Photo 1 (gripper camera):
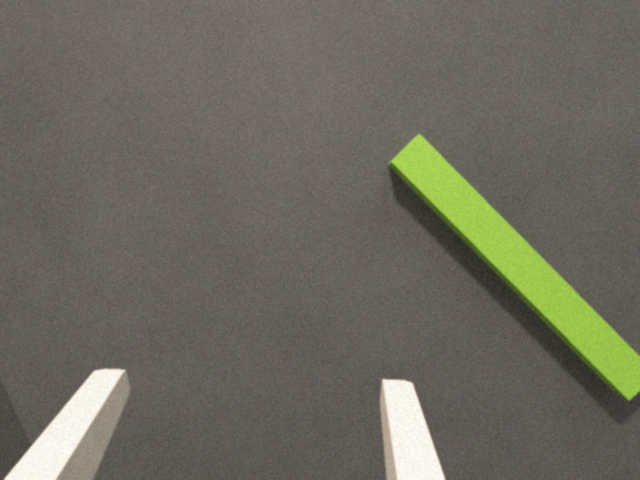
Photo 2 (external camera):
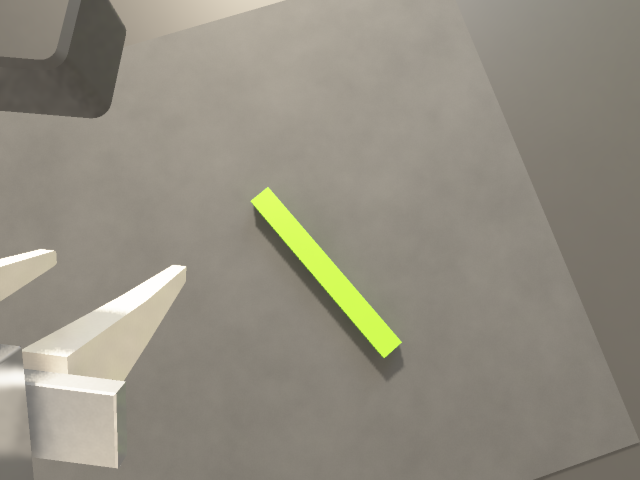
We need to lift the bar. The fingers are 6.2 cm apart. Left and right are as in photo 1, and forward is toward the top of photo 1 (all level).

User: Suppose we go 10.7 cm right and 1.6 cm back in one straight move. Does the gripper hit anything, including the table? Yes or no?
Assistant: No
